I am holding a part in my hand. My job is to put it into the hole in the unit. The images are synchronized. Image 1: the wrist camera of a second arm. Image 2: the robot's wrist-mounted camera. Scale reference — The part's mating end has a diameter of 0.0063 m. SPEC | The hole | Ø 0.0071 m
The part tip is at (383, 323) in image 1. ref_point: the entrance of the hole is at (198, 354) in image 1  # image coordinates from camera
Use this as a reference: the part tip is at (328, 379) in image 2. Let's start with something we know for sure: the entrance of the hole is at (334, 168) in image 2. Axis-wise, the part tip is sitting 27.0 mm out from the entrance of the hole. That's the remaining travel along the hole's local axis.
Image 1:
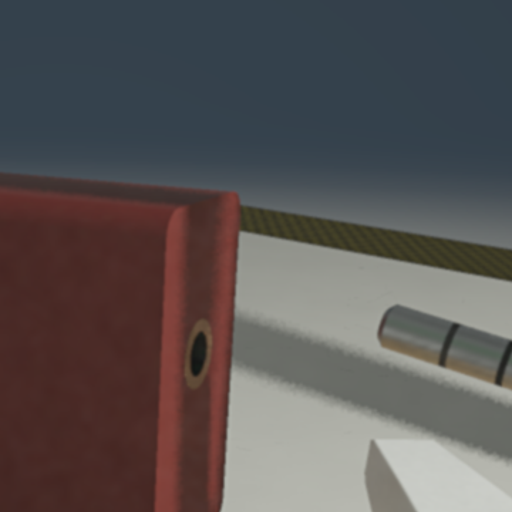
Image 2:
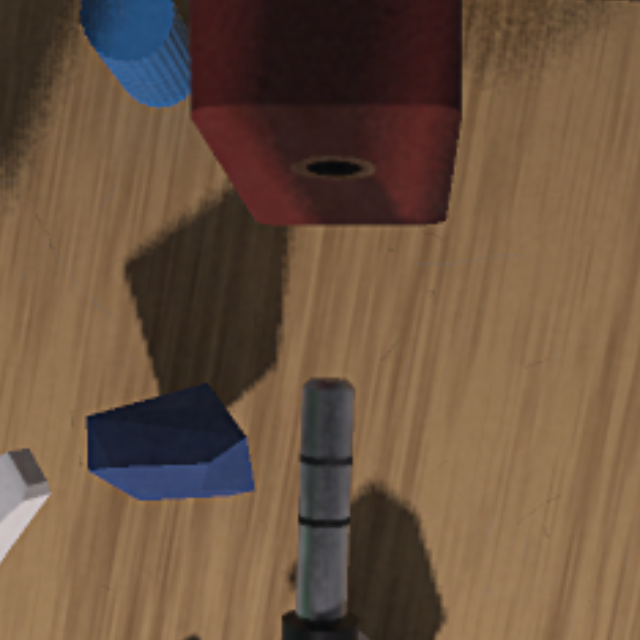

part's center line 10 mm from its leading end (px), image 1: (454, 346)
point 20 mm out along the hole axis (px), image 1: (329, 373)
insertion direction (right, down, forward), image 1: [-0.88, -0.14, 0.45]
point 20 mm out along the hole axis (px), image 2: (334, 328)
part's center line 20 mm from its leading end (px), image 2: (323, 541)
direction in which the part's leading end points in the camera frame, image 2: [0.05, -0.97, -0.23]
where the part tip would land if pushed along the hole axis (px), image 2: (328, 148)
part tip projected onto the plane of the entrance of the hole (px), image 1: (200, 300)

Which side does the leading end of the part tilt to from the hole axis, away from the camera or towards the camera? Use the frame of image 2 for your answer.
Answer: towards

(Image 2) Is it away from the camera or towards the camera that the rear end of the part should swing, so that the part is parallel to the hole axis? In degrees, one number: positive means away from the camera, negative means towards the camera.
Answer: -10

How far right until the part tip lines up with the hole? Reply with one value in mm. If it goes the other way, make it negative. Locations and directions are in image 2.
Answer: 0.7

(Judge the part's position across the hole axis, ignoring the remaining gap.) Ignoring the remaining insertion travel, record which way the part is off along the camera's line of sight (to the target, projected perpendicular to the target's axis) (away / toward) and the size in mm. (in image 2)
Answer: Toward, 8.3 mm

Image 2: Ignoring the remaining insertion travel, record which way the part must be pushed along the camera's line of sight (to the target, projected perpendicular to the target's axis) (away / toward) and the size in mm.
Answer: Away, 8.3 mm

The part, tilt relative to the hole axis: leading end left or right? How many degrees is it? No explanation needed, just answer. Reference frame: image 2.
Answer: 2° right

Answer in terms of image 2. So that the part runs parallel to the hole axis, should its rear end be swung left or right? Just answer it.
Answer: right

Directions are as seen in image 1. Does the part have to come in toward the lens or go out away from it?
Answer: out
